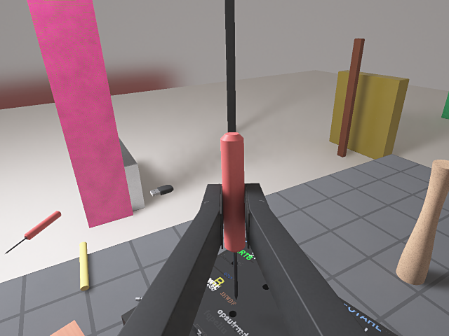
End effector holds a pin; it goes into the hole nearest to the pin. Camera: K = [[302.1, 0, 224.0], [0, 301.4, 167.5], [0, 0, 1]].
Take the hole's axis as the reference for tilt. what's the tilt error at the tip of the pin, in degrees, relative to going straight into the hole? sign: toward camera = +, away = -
+7°
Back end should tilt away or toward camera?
toward
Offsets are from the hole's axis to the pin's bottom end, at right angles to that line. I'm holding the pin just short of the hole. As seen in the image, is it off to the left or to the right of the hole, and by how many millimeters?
To the right, 1.8 mm
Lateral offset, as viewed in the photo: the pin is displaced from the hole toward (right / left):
Right
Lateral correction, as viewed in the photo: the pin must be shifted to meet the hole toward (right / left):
Left
